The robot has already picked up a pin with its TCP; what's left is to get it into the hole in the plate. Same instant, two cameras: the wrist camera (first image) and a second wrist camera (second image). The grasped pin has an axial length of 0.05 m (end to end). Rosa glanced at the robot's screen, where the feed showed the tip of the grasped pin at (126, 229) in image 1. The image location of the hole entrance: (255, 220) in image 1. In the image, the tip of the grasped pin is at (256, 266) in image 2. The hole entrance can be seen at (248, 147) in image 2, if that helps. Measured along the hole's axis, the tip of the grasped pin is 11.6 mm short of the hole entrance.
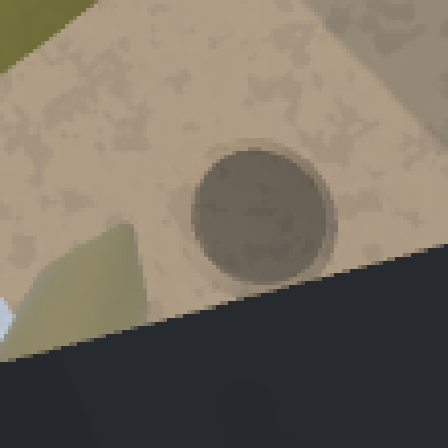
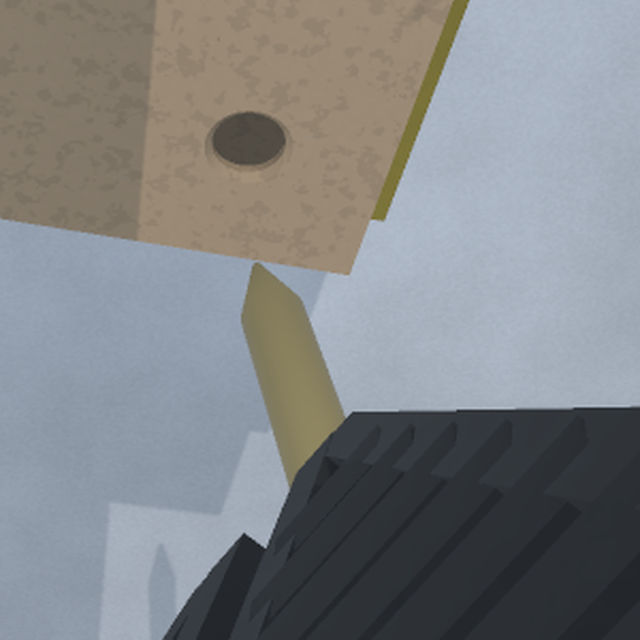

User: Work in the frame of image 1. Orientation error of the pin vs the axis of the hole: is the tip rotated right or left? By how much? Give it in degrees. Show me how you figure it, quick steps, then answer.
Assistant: Tip at (126, 229)
10 mm back along its center line: (74, 338)
If it were straight, that would be at (57, 282)
The difference has a component of 15.5 px right
At about 24.31 px/mm, that's 15.5 / 24.31 = 0.6 mm
Its back end leans asin(0.6 / 10) = 3° that way, so its tip points left
=> left, 3°

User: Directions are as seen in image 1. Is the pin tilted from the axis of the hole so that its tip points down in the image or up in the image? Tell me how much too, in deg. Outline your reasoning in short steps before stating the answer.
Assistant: Tip at (126, 229)
10 mm back along its center line: (74, 338)
If it were straight, that would be at (57, 282)
The difference has a component of 56.9 px down in the image
At about 24.89 px/mm, that's 56.9 / 24.89 = 2.3 mm
Its back end leans asin(2.3 / 10) = 13° that way, so its tip points up in the image
=> up, 13°
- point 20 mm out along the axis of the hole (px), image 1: (139, 323)
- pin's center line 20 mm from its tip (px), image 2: (305, 412)
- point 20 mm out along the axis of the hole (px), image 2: (254, 307)
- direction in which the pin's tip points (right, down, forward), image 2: [-0.23, -0.39, 0.89]
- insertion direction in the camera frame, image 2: [-0.09, -0.57, 0.82]
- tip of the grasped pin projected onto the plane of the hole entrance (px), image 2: (253, 178)
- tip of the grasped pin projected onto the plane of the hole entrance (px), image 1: (194, 178)
